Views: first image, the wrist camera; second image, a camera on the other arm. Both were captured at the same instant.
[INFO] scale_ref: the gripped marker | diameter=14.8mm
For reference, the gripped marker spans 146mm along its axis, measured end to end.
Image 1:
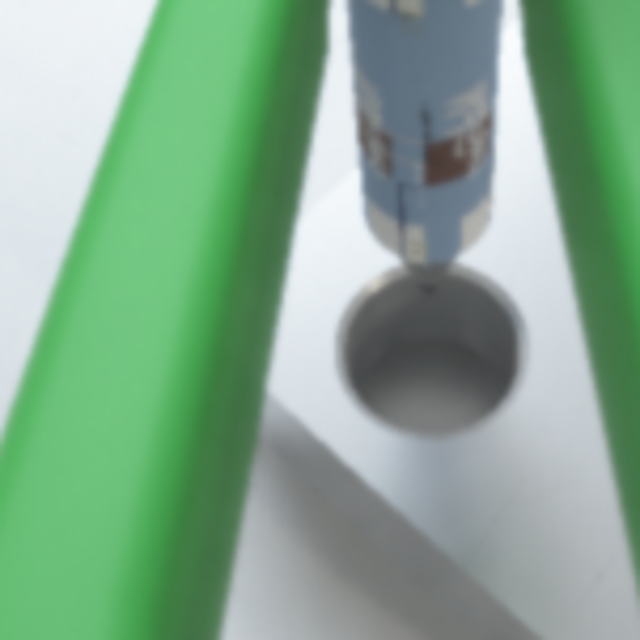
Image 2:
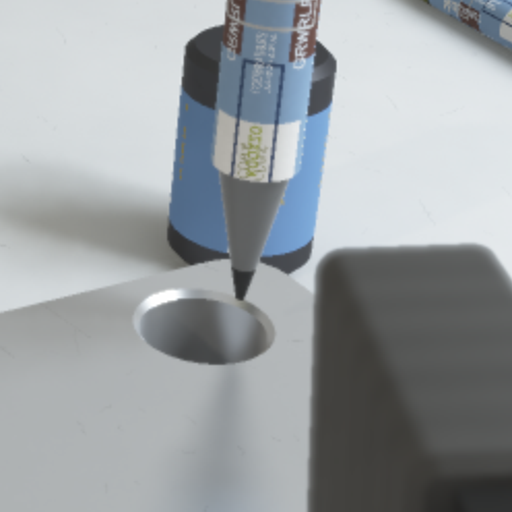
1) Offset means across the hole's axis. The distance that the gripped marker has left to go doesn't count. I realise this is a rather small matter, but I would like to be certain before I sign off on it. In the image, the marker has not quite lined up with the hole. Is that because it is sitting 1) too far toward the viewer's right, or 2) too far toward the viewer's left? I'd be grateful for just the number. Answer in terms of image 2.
1
